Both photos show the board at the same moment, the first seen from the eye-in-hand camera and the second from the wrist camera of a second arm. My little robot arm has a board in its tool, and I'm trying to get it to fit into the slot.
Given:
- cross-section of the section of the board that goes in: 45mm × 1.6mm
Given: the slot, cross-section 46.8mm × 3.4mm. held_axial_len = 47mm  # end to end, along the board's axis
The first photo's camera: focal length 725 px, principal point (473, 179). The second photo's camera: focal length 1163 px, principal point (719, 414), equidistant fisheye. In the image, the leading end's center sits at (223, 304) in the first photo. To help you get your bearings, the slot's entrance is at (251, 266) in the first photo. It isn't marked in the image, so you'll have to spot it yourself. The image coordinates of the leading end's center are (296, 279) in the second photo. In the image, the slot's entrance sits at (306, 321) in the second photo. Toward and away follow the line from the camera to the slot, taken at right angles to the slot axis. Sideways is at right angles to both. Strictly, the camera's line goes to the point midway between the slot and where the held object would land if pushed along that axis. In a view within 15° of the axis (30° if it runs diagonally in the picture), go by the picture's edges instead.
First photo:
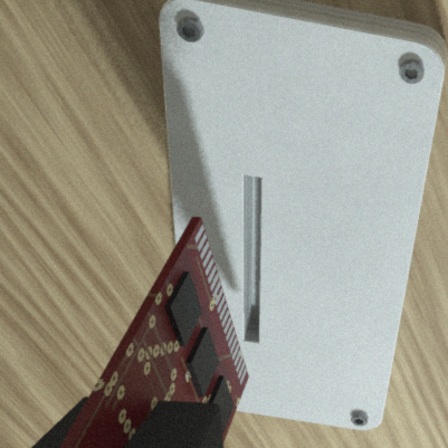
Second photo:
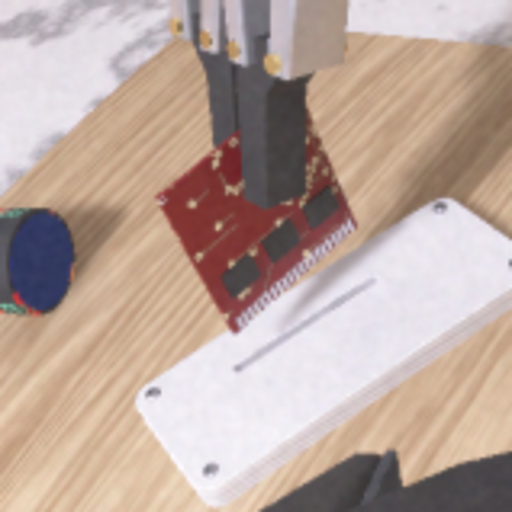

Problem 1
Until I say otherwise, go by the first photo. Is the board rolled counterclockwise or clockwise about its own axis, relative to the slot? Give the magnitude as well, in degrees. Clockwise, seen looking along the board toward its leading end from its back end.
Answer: Counterclockwise, 10 deg

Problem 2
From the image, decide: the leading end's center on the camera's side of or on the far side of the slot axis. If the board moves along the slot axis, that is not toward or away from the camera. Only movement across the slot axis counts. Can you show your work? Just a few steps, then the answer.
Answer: The first photo: leading end at (223, 304), slot at (251, 266)
The second photo: leading end at (296, 279), slot at (306, 321)
Let g be the gap along the axis, d the offset away from the first photo's camera, and s the offset to the right in the first photo
s ≈ -1.9 mm
In the first photo it looks 8.4 mm out along the axis: 0.72 g + 0.69 d + 0.01 s = 8.4
In the second photo it looks 1.7 mm across the axis (right is positive): -1.0 d - 0.04 s = 1.7
Solving: g = 13.2 mm, d = -1.6 mm
So: Camera's side

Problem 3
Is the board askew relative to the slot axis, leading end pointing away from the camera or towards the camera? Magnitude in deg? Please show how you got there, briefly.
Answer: Leading end at (223, 304)
20 mm back along its center line: (183, 392)
If it were straight, that would be at (184, 388)
The difference has a component of 4.7 px away from the camera
At about 3.59 px/mm, that's 4.7 / 3.59 = 1.3 mm
Its back end leans asin(1.3 / 20) = 4° that way, so its leading end points towards the camera
So: Towards, 4 deg
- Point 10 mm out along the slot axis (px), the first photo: (236, 300)
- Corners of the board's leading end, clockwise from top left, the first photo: (193, 217), (202, 217), (249, 375), (241, 374)
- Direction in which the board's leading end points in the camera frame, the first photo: [0.08, -0.62, 0.78]
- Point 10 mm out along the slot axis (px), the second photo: (295, 294)
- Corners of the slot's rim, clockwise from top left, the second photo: (231, 366), (374, 273), (380, 279), (237, 372)
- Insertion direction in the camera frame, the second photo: [0.06, 0.65, 0.75]
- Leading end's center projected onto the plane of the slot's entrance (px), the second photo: (310, 315)
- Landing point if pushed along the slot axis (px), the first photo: (245, 257)

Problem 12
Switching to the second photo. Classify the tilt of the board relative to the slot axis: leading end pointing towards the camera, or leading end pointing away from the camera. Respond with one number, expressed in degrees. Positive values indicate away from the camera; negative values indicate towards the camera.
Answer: 0

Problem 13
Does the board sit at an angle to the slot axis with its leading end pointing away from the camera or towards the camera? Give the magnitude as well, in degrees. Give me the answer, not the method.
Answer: 0 deg
